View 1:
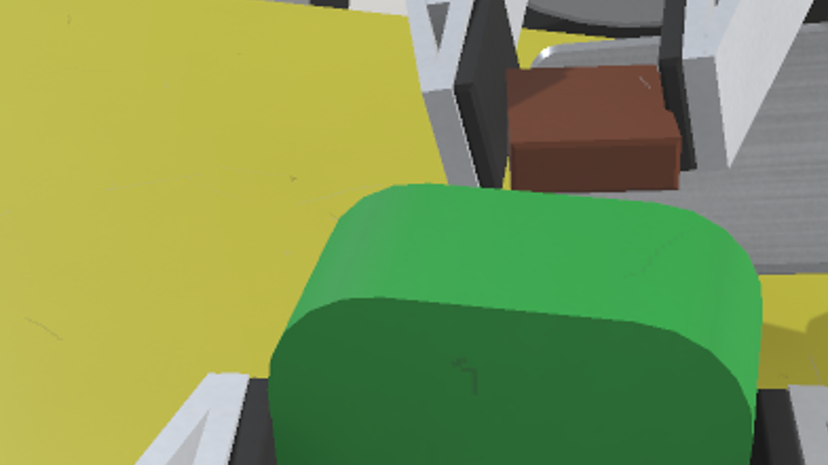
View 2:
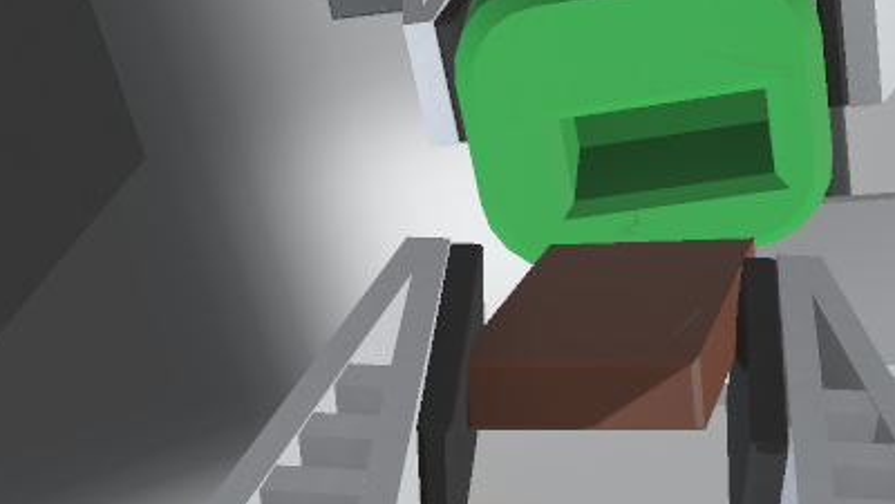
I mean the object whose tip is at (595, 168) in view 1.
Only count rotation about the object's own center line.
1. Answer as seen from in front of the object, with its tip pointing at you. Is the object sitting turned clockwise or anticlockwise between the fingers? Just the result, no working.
clockwise
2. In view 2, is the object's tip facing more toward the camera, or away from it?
away
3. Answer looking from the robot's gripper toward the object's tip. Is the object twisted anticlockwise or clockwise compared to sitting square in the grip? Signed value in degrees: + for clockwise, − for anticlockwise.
-9
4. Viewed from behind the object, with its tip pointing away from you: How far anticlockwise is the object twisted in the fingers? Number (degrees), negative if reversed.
9
